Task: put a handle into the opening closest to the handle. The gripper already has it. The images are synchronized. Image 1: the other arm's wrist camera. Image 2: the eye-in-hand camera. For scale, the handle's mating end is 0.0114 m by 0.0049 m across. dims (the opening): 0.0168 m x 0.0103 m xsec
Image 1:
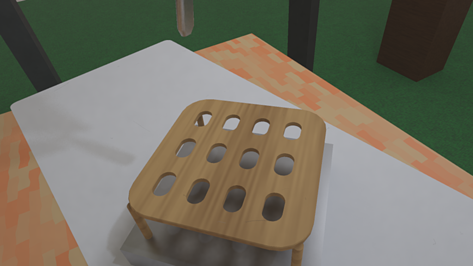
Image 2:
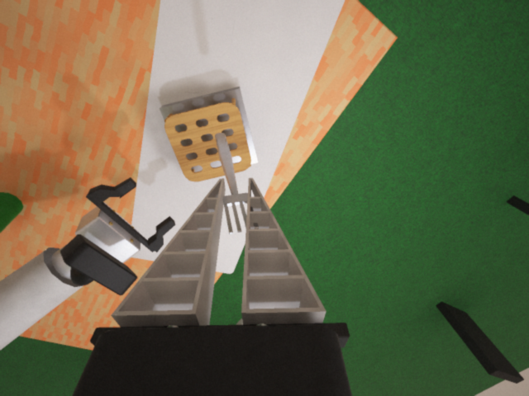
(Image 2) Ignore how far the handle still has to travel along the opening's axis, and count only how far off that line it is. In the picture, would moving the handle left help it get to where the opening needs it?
No

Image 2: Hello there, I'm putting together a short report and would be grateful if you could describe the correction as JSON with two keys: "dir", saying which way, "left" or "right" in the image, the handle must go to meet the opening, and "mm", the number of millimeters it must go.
{"dir": "right", "mm": 2}

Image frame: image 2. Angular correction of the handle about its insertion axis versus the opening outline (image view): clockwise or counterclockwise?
counterclockwise

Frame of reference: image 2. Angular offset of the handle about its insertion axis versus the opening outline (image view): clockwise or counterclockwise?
clockwise

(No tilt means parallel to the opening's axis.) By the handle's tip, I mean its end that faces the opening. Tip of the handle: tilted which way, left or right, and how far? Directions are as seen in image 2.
8° to the left

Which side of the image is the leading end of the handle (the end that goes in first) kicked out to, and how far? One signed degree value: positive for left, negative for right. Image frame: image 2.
8°

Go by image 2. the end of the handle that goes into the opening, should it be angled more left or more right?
right

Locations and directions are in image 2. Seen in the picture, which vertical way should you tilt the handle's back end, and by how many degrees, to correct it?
Up, 5°

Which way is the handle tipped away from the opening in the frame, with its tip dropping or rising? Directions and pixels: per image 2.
rising

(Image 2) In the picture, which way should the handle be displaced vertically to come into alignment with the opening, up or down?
Up
